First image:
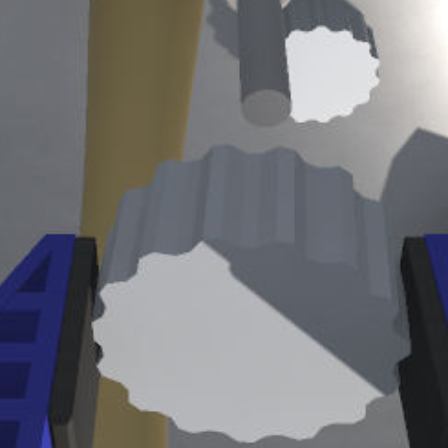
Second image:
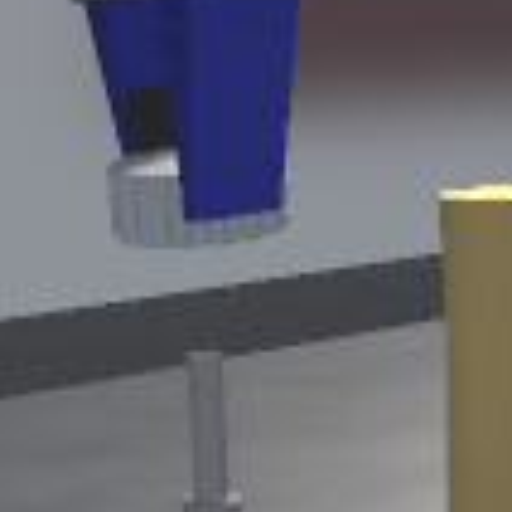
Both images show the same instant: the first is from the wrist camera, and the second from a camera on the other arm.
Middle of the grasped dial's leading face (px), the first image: (252, 253)
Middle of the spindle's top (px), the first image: (266, 108)
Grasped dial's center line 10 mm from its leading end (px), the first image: (248, 320)
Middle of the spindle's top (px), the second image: (204, 354)
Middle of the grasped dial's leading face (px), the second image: (201, 228)
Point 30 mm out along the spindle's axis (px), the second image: (196, 206)
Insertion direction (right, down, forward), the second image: [0.05, 0.99, 0.13]
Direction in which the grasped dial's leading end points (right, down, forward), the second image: [0.08, 0.97, 0.22]
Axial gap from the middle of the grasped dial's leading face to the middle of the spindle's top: 25.9 mm
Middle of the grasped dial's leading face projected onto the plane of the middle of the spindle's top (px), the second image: (208, 357)
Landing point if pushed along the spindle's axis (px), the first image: (245, 108)
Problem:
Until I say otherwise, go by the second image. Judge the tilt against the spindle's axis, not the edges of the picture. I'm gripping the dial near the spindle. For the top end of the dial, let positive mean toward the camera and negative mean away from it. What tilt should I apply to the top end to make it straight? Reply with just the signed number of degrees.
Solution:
-5
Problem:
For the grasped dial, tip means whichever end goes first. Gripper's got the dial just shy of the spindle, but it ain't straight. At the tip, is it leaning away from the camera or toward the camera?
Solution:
Away
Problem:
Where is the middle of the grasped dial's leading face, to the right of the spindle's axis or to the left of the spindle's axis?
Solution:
Right
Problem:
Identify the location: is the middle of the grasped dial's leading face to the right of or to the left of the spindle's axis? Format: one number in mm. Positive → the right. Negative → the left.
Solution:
+0.8
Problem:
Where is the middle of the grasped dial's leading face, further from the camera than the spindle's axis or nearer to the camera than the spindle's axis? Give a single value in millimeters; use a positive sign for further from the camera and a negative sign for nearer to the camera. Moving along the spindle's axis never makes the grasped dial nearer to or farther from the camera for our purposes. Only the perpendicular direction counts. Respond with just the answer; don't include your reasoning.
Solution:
-3.0
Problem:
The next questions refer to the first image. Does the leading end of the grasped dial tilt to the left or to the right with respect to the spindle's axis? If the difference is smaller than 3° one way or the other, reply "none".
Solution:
Right
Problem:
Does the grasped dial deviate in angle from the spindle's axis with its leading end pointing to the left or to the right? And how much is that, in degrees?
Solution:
4° right
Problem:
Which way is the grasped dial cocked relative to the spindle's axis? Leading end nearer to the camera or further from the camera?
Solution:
Further
